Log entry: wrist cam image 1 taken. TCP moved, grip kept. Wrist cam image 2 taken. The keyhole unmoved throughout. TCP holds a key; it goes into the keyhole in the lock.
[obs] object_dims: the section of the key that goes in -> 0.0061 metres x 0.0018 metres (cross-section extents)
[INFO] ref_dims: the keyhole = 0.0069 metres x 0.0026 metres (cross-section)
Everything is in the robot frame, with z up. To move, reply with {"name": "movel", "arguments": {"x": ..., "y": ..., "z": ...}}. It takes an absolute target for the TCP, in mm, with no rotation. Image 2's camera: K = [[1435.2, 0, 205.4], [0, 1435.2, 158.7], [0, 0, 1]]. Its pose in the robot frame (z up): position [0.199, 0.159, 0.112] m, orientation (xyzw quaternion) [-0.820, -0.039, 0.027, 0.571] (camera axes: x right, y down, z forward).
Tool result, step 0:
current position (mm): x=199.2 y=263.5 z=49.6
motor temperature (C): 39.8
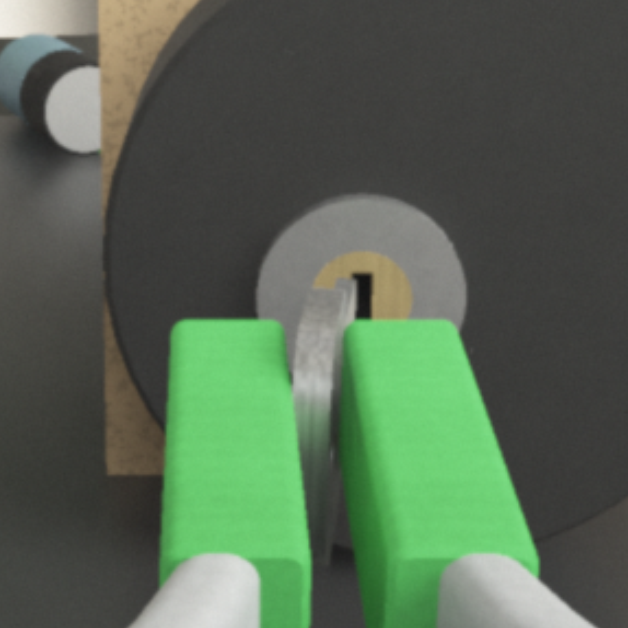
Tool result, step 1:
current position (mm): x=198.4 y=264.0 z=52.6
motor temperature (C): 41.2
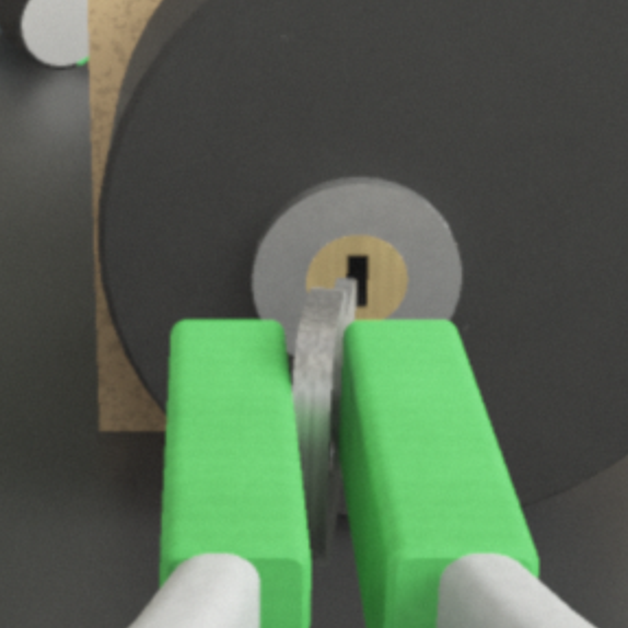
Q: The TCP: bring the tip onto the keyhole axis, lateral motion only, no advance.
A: {"name": "movel", "arguments": {"x": 201.7, "y": 264.3, "z": 45.0}}
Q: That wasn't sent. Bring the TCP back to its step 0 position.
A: {"name": "movel", "arguments": {"x": 199.2, "y": 263.5, "z": 49.6}}
